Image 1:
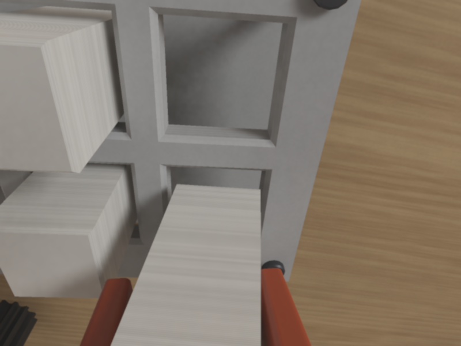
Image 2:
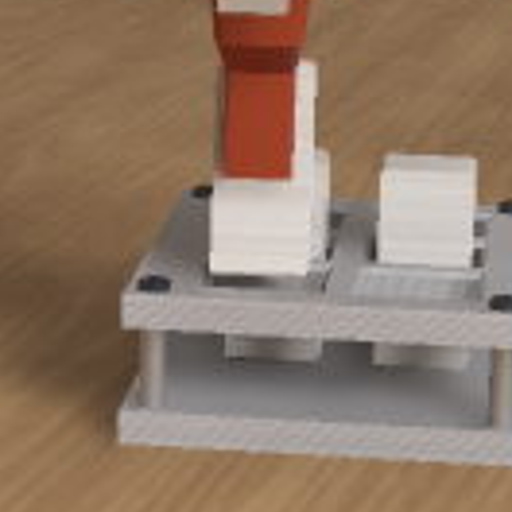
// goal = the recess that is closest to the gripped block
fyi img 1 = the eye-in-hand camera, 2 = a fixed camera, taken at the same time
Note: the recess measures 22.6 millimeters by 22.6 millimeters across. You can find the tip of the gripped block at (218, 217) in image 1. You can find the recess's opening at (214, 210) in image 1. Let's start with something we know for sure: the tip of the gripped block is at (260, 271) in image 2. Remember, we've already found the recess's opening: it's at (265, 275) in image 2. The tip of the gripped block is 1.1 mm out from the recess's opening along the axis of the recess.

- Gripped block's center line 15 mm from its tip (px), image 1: (210, 266)
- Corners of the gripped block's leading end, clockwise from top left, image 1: (180, 185), (257, 190), (252, 245), (185, 240)
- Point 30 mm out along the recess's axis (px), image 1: (209, 331)
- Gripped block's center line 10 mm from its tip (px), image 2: (261, 220)
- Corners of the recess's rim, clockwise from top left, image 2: (214, 260), (326, 266), (318, 291), (202, 284)
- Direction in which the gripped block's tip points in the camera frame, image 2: [-0.03, 1.00, 0.05]
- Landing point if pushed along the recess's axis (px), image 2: (259, 276)
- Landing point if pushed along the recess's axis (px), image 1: (218, 214)
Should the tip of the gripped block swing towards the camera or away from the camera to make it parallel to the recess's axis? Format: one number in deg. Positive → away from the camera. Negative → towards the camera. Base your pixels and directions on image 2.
+6
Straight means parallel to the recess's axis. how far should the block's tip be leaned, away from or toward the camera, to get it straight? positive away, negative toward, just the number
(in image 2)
+6°
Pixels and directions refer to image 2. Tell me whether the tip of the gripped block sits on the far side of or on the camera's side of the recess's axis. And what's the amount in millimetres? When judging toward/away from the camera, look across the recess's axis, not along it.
1.0 mm to the camera's side
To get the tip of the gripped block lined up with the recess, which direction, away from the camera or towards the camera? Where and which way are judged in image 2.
Away
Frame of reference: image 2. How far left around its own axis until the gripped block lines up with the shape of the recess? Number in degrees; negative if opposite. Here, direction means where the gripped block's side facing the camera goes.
+3
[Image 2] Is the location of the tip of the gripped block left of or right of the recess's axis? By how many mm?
1.1 mm left
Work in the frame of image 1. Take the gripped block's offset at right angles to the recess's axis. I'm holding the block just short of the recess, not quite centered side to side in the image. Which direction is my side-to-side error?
Rightward.
